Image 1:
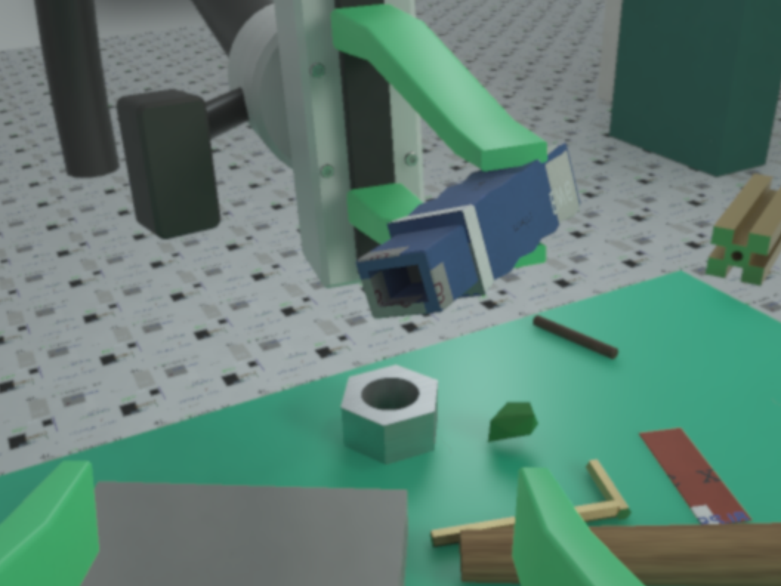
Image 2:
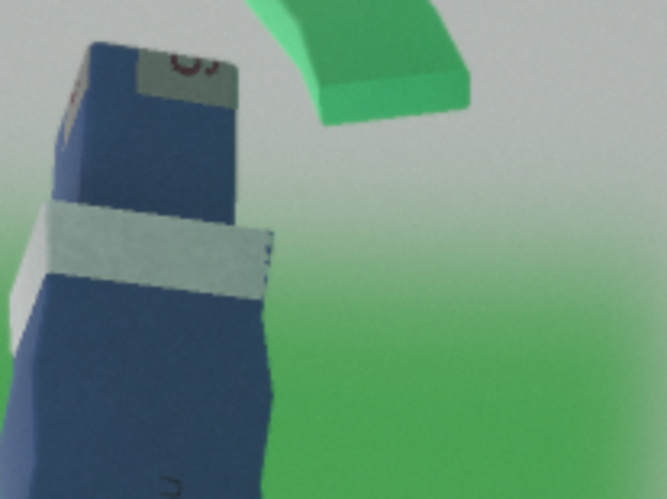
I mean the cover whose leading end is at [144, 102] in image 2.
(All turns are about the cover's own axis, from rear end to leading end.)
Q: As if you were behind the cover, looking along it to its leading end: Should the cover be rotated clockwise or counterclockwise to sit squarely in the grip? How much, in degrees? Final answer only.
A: Counterclockwise, 15°
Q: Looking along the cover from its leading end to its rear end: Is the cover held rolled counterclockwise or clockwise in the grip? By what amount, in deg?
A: Counterclockwise, 15°
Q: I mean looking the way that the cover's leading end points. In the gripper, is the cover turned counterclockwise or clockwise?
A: Clockwise
